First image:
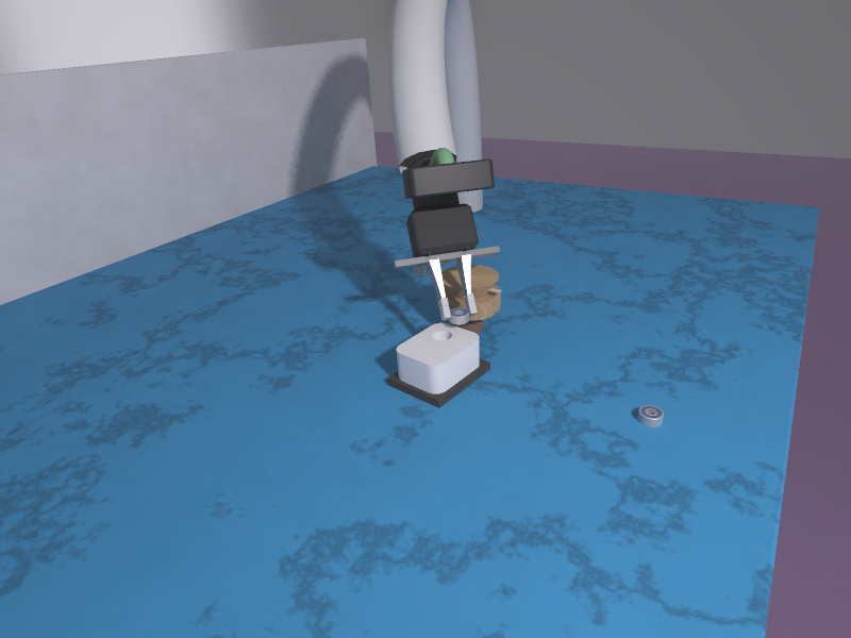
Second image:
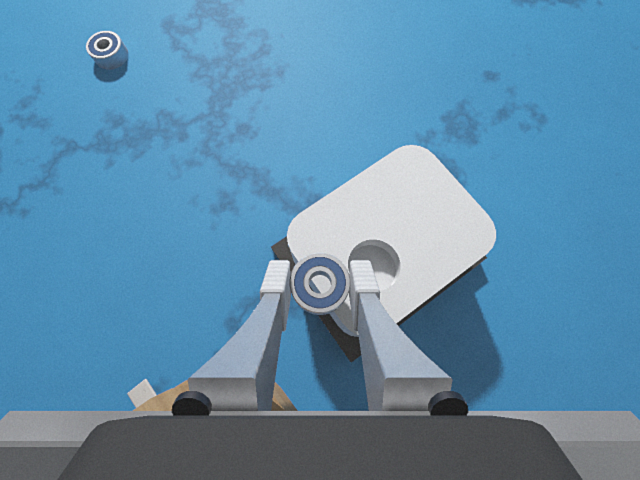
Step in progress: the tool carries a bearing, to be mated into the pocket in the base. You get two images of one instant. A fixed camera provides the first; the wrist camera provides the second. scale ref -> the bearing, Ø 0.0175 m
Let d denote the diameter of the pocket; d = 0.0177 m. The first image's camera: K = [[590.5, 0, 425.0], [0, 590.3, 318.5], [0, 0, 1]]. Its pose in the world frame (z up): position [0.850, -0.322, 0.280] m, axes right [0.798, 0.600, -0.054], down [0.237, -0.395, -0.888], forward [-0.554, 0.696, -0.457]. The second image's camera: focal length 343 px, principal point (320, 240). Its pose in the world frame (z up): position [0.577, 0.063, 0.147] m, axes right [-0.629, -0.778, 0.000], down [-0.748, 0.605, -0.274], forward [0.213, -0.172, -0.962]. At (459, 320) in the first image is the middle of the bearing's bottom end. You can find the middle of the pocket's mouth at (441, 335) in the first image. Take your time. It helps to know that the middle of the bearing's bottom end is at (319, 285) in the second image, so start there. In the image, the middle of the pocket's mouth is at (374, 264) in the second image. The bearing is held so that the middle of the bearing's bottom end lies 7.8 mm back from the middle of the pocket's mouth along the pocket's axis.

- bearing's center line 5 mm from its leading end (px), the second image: (319, 283)
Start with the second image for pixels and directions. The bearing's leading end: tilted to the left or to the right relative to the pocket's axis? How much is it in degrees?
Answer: 0°
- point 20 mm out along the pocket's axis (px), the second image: (385, 250)
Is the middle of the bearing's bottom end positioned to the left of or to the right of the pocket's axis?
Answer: left
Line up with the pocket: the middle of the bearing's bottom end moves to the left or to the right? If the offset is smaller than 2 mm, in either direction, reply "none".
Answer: right
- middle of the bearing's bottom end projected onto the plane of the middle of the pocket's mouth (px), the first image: (459, 327)
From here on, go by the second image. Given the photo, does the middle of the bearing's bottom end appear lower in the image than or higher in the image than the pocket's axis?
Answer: lower
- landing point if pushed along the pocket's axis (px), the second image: (319, 289)
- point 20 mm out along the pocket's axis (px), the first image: (441, 314)
